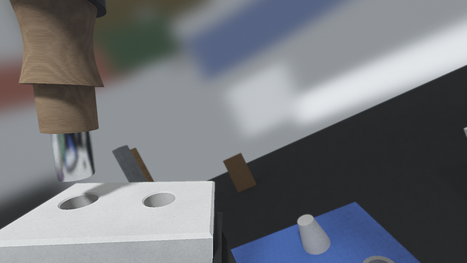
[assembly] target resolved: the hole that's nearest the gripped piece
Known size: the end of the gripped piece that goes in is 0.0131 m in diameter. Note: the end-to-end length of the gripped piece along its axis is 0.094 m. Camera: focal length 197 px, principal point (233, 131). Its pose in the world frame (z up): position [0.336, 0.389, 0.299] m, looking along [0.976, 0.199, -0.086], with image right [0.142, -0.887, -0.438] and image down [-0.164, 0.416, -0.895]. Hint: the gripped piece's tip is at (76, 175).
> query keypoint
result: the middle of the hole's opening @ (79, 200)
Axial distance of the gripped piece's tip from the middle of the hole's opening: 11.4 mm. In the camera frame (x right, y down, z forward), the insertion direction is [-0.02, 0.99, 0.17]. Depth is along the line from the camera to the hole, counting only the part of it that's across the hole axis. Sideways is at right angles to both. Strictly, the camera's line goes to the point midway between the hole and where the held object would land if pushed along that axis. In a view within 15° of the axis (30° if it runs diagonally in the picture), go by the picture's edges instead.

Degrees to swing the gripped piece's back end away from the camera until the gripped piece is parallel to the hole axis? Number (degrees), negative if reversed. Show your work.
If it were straight, the gripped piece would be seen about 72° from end-on
It's seen about 72° from end-on
Its back end leans 72 - 72 = 0°
So: 0
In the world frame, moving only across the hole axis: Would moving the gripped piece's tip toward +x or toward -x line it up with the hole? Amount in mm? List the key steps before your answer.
Move to the right ≈ 0.0 mm, along [0.74, -0.60, -0.31]
Move further from the camera ≈ 0.0 mm, along [0.67, 0.66, 0.34]
x: 0.0 × 0.74 + 0.0 × 0.67 = 0.0 mm
So: 0.0 mm
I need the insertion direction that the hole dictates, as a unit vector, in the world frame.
[0.00, 0.46, -0.89]
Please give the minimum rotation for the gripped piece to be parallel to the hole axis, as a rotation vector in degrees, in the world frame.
[0, 0, 0]
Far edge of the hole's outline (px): (79, 194)
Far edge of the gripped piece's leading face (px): (76, 171)
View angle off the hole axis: 66 degrees
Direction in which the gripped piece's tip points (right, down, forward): [-0.02, 0.99, 0.17]
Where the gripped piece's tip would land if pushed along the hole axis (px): (79, 200)
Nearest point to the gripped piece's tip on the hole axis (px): (76, 175)
